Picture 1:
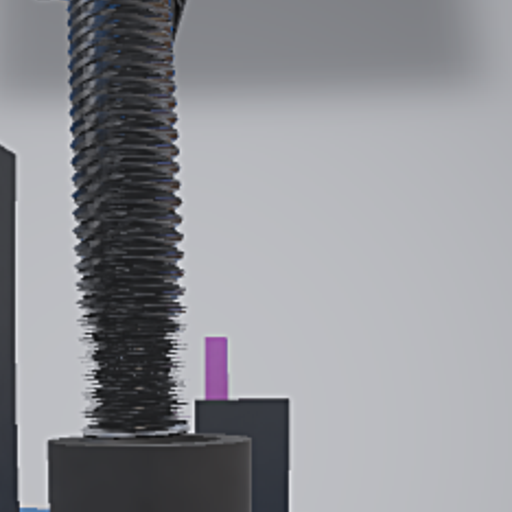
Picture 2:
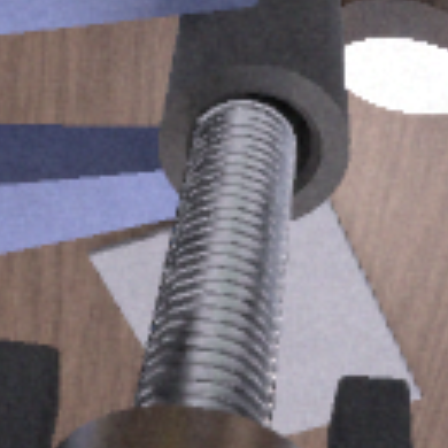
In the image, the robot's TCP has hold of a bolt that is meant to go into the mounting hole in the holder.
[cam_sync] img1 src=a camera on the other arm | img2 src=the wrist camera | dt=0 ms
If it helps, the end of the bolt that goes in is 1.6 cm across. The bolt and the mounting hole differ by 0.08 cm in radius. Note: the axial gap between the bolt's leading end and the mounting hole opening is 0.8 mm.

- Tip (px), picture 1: (136, 433)
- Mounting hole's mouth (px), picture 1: (149, 439)
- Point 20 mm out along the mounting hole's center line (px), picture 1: (147, 299)
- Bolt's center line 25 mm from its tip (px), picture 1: (129, 257)
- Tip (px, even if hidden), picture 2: (244, 142)
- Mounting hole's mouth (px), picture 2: (254, 149)
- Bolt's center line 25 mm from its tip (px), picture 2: (229, 239)
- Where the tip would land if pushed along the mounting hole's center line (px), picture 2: (245, 139)
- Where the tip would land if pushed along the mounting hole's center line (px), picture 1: (136, 439)
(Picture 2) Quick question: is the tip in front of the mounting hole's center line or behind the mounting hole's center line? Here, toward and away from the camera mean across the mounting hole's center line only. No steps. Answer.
In front
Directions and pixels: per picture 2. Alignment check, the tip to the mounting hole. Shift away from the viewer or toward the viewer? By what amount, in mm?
2 mm away
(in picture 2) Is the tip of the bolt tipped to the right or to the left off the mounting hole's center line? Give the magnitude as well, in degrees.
2° right
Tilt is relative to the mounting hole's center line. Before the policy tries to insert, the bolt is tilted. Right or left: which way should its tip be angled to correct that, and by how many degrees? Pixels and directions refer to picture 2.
Left, 2 degrees
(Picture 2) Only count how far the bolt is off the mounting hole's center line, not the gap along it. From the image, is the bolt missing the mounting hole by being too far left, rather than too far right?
Yes
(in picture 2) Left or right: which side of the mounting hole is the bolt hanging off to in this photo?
left
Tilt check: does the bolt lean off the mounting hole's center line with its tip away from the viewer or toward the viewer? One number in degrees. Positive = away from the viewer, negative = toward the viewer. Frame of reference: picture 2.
+1
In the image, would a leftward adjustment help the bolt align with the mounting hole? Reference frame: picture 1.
No
